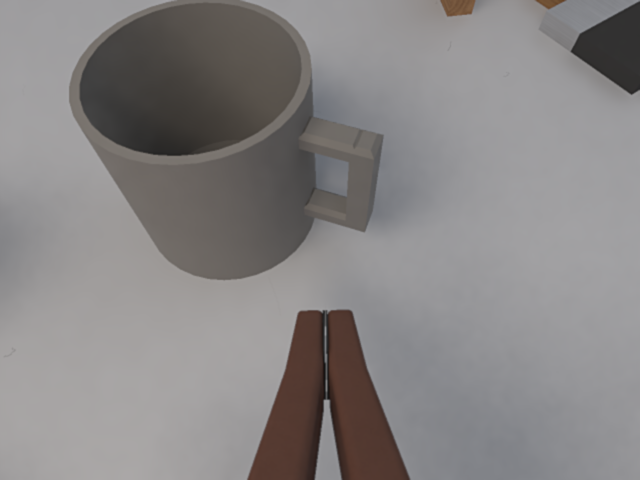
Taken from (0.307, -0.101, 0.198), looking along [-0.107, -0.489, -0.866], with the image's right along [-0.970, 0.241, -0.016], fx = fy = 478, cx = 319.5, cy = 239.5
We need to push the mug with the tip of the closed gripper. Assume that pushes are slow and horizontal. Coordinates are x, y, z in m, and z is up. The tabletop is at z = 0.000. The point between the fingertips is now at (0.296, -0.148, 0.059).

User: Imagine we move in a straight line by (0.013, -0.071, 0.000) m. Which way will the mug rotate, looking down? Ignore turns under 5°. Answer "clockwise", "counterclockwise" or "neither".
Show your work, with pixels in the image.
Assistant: The push goes from (325, 333) to (243, 164).
In the image, it goes mostly up.
The center of mass is at (231, 162). Projected to the push's height, it's at (220, 123).
The push's line passes through the center of mass.
Pushing up, through the center of mass, slides it with almost no turn.
Answer: neither

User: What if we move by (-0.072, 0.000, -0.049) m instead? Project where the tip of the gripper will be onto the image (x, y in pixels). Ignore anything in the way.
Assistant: (498, 331)

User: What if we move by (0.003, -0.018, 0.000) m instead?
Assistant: (303, 283)

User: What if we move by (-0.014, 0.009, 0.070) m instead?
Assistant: (419, 227)

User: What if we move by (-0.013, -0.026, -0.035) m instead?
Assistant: (341, 293)

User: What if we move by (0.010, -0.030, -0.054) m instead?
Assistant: (285, 315)

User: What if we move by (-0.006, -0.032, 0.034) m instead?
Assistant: (318, 178)

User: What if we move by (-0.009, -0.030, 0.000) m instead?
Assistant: (330, 243)

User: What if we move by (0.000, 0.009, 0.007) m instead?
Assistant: (333, 354)
